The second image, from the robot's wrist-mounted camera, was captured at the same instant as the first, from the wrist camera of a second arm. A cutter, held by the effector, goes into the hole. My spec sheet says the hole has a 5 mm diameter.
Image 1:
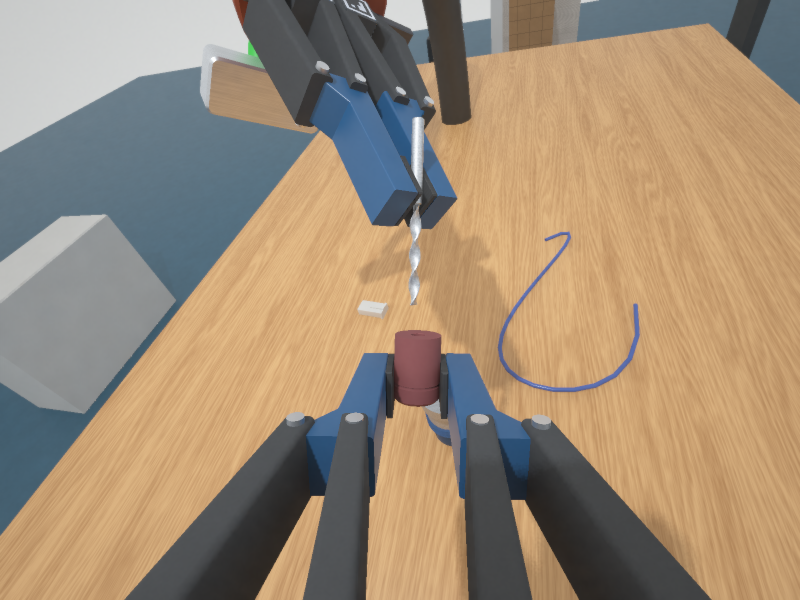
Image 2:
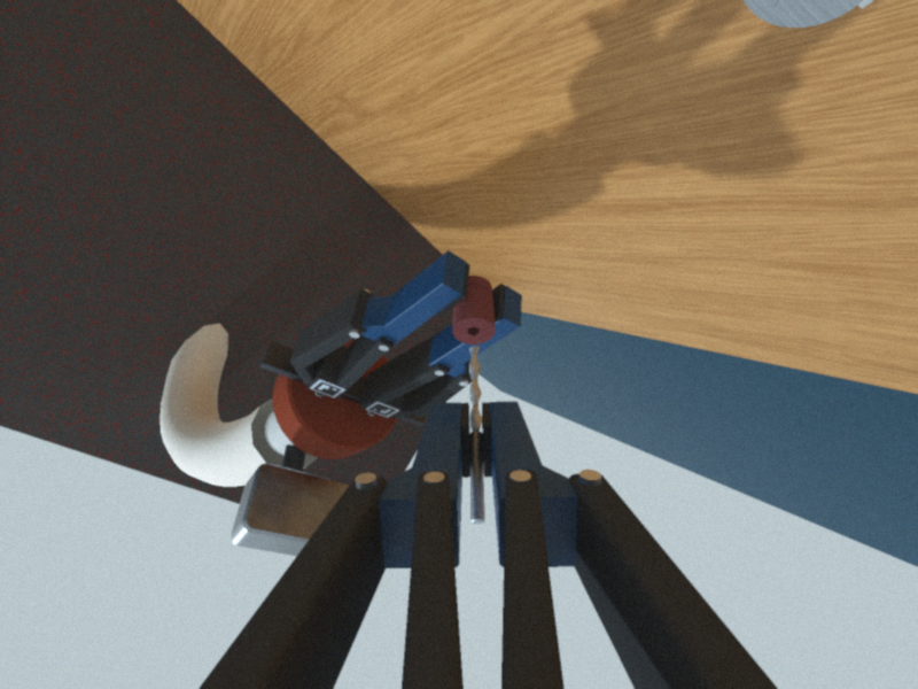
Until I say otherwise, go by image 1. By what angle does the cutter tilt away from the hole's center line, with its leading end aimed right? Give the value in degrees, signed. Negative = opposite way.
0.2
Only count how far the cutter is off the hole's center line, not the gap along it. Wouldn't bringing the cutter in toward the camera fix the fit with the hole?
Yes
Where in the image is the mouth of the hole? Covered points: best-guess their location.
(418, 334)
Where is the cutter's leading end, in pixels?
(413, 304)
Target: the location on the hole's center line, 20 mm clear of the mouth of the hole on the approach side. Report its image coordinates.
(419, 278)
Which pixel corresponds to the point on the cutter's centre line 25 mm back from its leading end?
(415, 234)
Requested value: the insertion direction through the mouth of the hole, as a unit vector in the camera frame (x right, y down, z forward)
[-0.02, 0.99, 0.12]
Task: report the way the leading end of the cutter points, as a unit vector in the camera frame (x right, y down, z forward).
[-0.02, 0.99, 0.12]
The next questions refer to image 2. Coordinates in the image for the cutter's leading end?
(474, 347)
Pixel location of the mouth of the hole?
(473, 331)
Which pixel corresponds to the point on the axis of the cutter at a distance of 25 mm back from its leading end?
(475, 405)
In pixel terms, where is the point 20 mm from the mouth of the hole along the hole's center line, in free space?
(474, 373)
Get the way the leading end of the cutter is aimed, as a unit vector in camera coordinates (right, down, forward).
[0.00, -0.79, 0.61]
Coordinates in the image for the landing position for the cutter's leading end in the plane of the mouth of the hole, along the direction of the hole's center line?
(473, 326)
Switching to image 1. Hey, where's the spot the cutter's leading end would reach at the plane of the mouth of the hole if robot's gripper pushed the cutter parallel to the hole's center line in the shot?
(412, 333)
